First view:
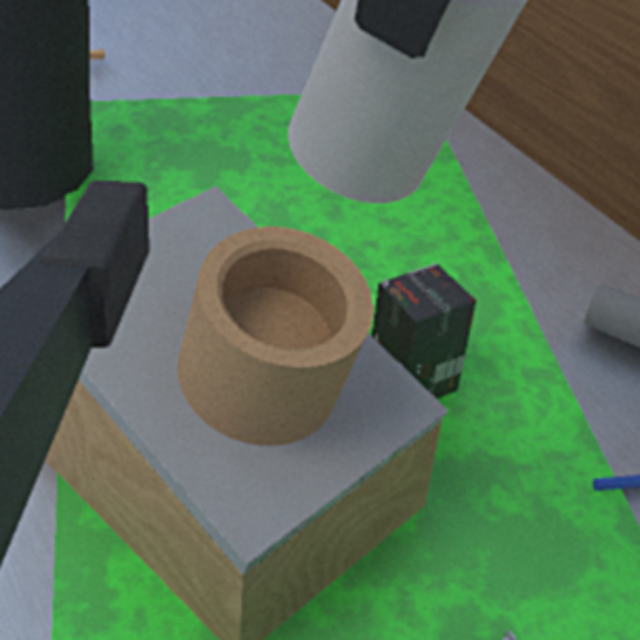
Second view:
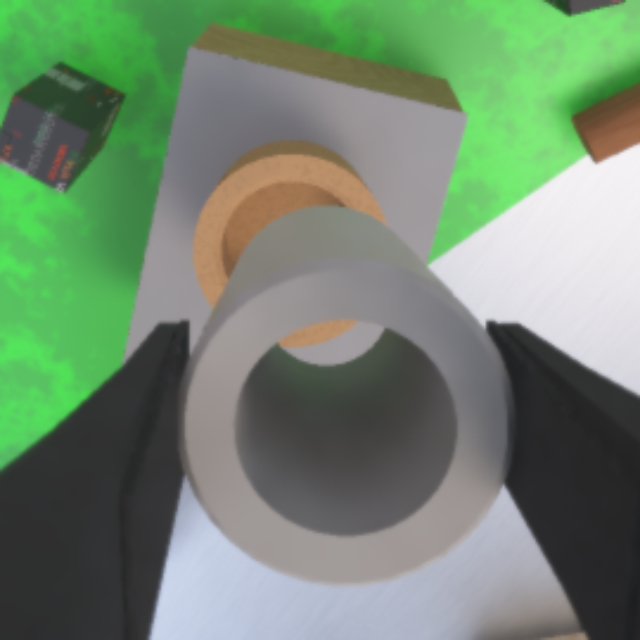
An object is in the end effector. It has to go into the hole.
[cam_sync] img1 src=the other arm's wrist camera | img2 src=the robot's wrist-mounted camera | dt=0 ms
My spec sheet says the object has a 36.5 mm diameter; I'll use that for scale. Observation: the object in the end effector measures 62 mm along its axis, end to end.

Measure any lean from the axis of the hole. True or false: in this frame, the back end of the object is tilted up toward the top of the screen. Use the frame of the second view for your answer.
True
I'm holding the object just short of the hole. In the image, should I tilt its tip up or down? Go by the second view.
Up
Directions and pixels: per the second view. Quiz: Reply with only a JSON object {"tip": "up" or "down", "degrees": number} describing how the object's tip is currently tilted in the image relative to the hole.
{"tip": "down", "degrees": 4.8}
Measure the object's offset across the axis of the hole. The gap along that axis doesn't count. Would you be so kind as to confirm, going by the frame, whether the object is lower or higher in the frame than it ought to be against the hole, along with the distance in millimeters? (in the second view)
Higher, 7.4 mm
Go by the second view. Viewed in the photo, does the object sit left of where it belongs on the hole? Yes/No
No
